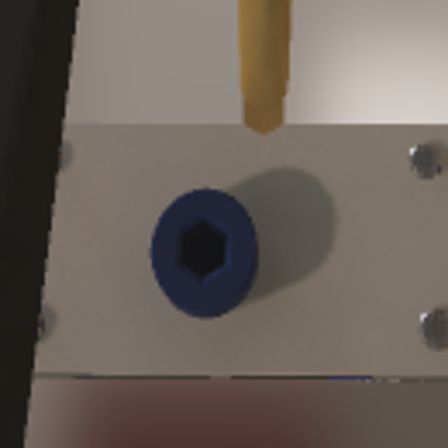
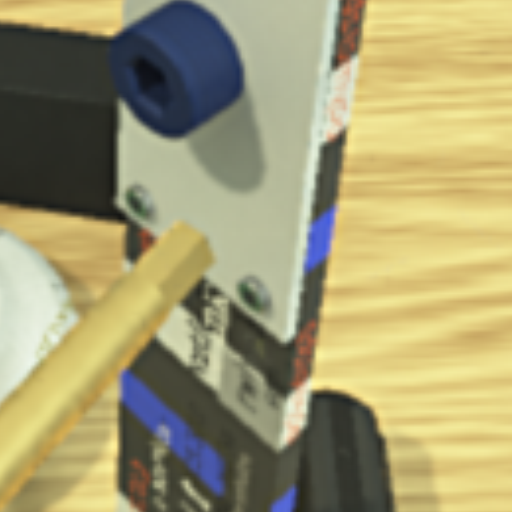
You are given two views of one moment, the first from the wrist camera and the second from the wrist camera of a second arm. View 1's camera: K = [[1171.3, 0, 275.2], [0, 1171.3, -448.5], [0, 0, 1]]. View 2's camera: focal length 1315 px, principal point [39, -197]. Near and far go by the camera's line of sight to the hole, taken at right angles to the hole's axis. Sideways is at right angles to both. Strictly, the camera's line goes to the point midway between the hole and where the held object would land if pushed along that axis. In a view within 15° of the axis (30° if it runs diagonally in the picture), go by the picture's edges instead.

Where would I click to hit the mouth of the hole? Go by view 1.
[203, 247]
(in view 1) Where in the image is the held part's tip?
[263, 112]
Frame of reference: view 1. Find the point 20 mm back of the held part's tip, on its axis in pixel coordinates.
[264, 51]
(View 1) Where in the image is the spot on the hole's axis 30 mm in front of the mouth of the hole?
[190, 210]
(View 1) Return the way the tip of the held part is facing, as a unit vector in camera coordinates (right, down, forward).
[-0.01, 0.74, 0.67]
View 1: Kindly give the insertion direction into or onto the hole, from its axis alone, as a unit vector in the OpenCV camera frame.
[0.01, 0.62, 0.78]
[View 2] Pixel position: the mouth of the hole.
[148, 85]
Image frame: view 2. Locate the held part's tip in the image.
[193, 243]
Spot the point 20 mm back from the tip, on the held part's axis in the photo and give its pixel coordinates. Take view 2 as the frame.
[89, 357]
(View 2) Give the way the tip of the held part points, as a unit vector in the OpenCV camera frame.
[0.64, -0.40, 0.65]
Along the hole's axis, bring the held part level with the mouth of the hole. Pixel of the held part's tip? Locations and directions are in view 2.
[240, 207]
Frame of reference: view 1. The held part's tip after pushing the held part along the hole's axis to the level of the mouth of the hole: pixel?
[264, 125]
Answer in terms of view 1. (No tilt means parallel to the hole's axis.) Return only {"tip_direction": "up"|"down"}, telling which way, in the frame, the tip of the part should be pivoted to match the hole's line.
{"tip_direction": "up"}
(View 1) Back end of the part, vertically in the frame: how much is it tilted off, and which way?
9.3°, up
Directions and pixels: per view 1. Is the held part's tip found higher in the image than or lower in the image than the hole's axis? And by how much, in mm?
16.3 mm higher
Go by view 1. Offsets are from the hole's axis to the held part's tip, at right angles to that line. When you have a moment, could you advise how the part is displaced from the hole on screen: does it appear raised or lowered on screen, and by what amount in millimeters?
Raised, 16.3 mm
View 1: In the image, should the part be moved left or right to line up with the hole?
Left
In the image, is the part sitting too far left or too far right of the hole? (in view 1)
Right
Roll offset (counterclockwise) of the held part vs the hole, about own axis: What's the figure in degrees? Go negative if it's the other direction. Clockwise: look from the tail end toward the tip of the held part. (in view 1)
0.0
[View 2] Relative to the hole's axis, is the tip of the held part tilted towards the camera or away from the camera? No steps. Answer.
Away
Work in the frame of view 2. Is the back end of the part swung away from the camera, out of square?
No
